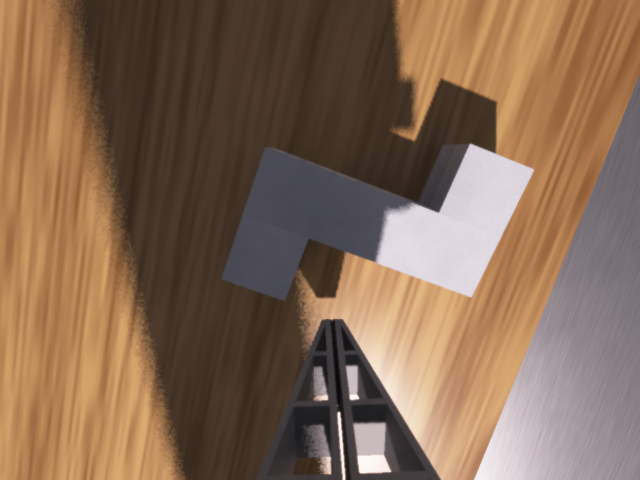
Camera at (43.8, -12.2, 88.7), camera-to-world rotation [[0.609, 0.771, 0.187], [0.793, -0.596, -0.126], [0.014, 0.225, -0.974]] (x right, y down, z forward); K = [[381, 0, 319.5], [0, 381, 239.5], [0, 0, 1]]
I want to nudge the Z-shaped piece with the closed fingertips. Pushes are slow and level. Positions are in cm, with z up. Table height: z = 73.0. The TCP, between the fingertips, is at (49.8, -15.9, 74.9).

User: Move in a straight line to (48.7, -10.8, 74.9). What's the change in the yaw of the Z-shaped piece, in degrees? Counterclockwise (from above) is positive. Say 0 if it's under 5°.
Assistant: 23
